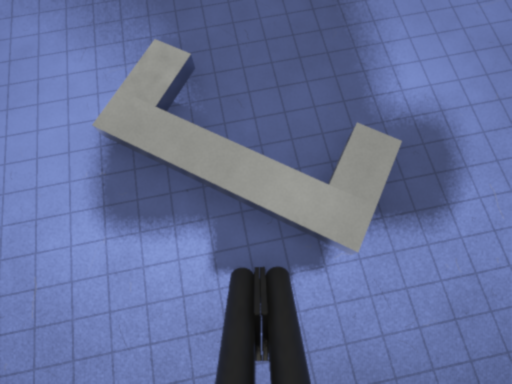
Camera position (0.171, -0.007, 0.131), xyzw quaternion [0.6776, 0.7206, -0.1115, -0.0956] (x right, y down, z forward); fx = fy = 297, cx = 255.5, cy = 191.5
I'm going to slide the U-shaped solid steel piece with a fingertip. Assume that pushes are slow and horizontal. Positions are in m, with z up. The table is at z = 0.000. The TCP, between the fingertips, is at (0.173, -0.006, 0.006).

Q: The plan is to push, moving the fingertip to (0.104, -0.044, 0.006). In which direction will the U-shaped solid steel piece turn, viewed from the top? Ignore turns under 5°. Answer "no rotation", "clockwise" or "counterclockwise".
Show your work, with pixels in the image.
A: The push goes from (260, 287) to (189, 129).
In the image, it goes mostly up.
The center of mass is at (237, 151).
The push's line passes left of the center of mass.
Pushing up, left of the center of mass, turns it clockwise.
Answer: clockwise

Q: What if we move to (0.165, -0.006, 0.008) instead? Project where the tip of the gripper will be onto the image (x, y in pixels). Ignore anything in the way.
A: (261, 265)

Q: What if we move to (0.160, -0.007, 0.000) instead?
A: (261, 255)
